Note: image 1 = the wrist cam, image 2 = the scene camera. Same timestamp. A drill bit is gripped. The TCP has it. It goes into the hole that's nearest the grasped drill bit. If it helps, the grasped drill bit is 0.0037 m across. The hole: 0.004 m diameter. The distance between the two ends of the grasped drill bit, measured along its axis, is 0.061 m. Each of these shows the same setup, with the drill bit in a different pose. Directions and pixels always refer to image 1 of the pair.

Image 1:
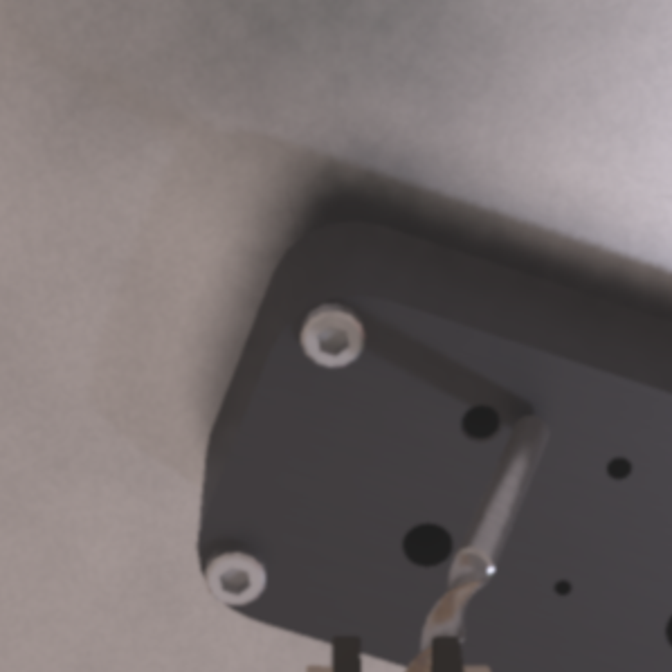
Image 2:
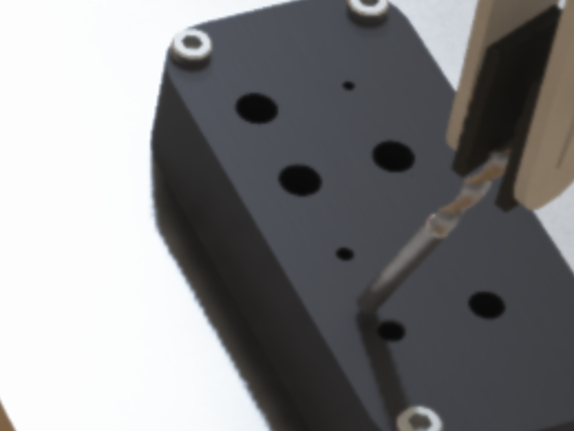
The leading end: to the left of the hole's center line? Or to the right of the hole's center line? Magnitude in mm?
Right, 5.3 mm
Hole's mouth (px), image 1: (481, 423)
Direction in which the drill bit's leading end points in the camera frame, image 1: [0.33, -0.26, 0.91]

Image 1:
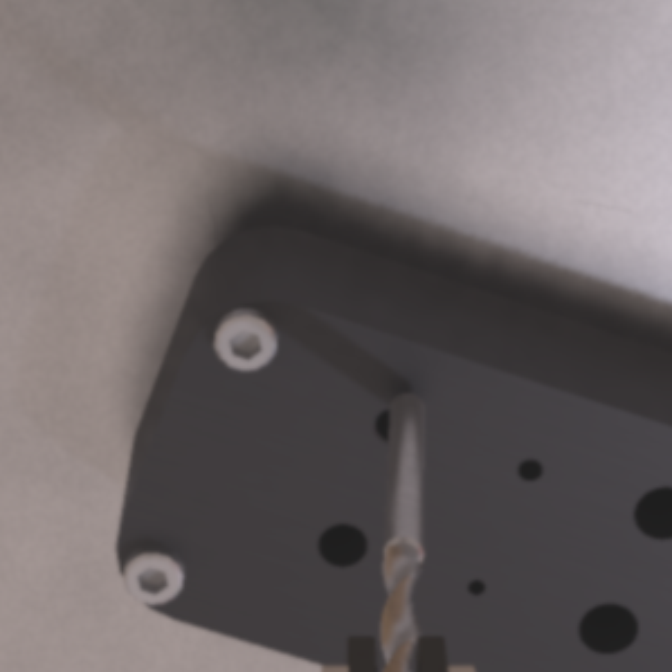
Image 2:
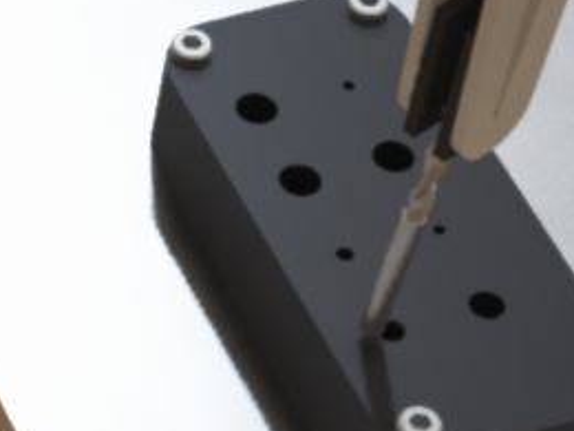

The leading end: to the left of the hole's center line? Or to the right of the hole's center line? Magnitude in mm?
Right, 1.7 mm

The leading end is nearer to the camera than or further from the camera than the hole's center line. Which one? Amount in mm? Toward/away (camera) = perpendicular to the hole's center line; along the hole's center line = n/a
Nearer, 3.2 mm
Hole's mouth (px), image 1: (393, 426)
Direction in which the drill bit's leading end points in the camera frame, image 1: [0.07, -0.30, 0.95]

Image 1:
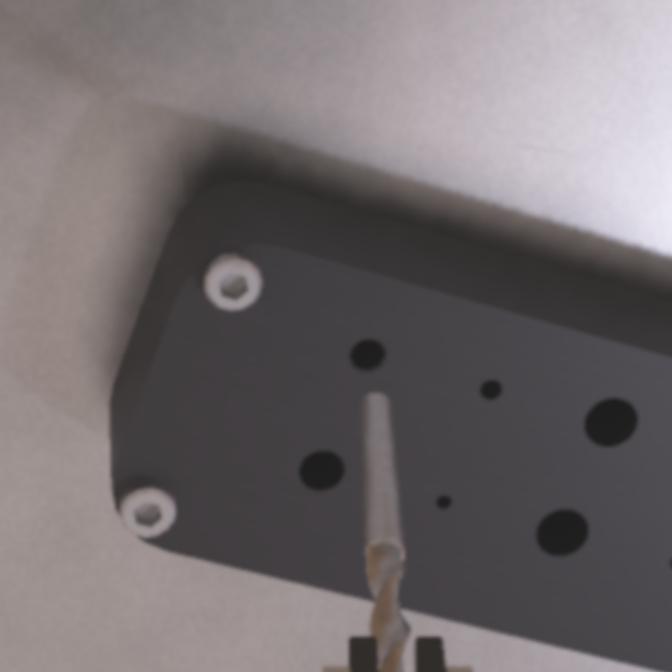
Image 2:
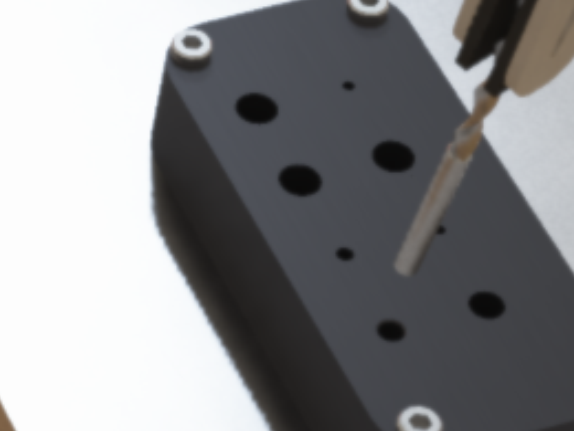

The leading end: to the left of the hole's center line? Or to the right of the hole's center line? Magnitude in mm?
Left, 1.0 mm

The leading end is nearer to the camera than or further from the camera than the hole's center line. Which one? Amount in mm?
Nearer, 4.9 mm
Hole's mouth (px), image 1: (367, 356)
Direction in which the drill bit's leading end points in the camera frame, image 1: [0.00, -0.30, 0.95]

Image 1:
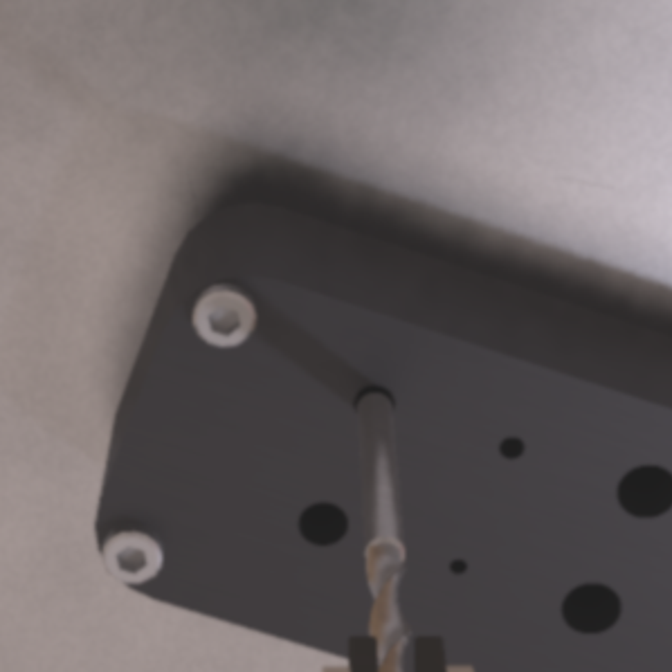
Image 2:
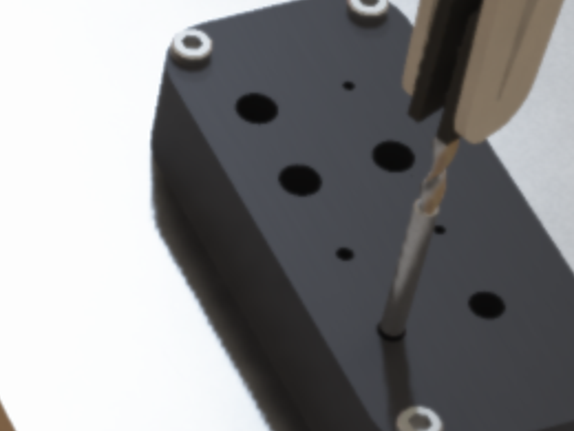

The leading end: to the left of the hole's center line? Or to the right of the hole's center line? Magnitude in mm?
0.0 mm

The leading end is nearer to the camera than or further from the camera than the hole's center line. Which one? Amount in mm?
0.0 mm
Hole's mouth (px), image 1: (374, 403)
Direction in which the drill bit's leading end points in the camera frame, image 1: [0.00, -0.30, 0.95]
